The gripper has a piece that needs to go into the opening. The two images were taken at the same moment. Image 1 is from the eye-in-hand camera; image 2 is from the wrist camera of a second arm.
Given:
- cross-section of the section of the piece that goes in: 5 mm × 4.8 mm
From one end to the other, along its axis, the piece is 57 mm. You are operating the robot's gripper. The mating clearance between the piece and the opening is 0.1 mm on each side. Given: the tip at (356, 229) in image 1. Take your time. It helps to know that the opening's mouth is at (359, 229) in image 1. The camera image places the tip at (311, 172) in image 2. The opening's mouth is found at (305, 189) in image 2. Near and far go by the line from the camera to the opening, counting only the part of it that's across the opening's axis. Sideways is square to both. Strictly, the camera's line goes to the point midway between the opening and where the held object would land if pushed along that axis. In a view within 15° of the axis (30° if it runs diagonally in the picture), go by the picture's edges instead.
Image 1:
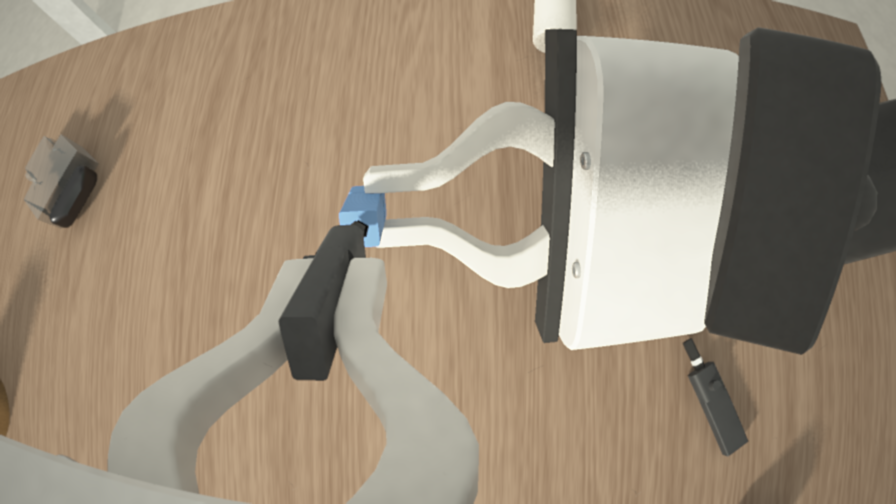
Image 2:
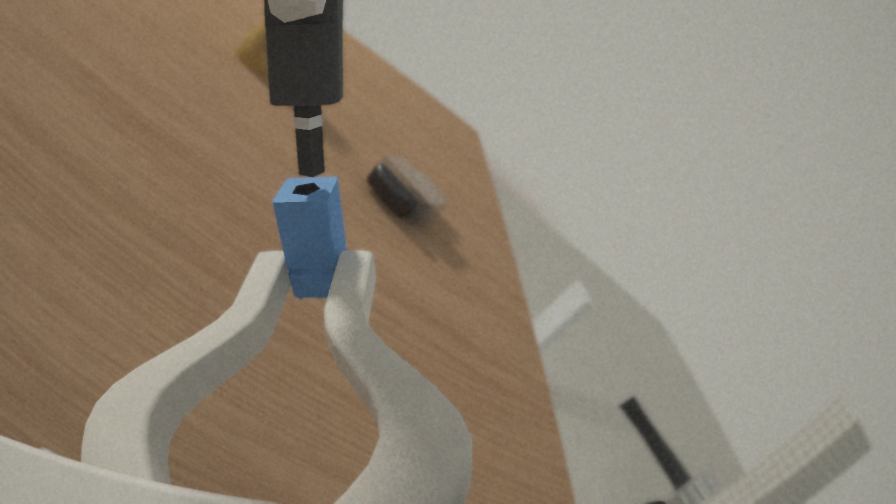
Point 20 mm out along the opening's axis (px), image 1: (348, 263)
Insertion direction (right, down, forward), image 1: [-0.02, -0.44, 0.90]
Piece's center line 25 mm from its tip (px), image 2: (304, 40)
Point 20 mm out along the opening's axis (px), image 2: (291, 88)
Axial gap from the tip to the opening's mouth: 3.4 mm
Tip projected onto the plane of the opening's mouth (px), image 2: (314, 188)
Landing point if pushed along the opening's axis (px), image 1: (358, 224)
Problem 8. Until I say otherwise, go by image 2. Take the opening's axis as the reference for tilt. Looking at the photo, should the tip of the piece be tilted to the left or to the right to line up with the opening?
To the right.
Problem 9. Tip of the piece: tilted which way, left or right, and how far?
4° to the left
